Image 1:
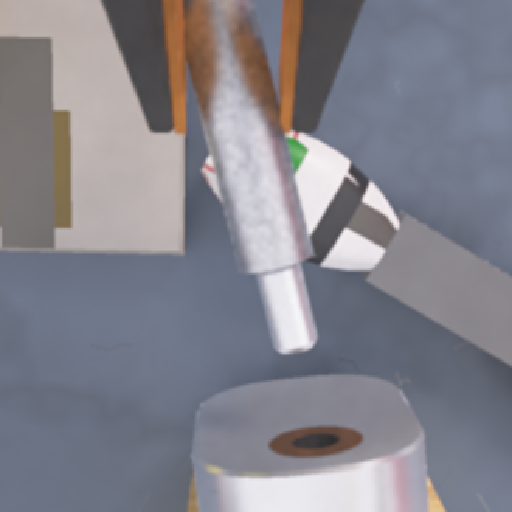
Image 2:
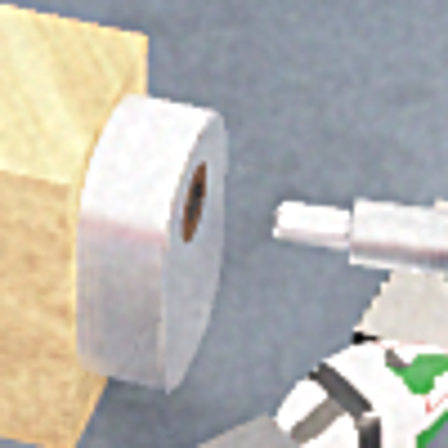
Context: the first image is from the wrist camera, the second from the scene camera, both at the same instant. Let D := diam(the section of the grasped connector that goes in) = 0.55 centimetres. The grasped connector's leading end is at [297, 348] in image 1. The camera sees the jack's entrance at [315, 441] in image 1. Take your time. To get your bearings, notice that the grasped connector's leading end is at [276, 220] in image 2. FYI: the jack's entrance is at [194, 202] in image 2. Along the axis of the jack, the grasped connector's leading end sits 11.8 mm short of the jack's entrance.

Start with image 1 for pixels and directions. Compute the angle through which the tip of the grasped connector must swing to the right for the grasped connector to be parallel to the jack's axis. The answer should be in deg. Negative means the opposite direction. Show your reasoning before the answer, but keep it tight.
Tip at [297, 348]
30 mm back along its center line: [238, 105]
If it were straight, that would be at [273, 99]
The difference has a component of 35.2 px to the left
At about 8.6 px/mm, that's 35.2 / 8.6 = 4.1 mm
Its rear end leans asin(4.1 / 30) = 8° that way, so its tip points to the right
=> -8
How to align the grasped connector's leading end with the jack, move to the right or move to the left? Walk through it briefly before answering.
Tip at [297, 348], jack at [315, 441]
Gap along the axis ≈ 11.8 mm
Pushed straight in, it lands at [306, 439]
Its miss has a component of 9.2 px to the left
Scale that way ≈ 8.03 px/mm
Offset = 9.2 / 8.03 = 1.1 mm
=> right
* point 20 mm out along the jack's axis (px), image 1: [300, 283]
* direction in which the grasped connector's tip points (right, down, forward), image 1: [0.24, 0.94, 0.22]
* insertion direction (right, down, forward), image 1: [0.11, 0.97, 0.24]
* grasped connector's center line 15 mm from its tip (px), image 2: [381, 235]
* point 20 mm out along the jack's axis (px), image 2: [330, 232]
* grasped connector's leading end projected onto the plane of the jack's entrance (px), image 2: [196, 203]
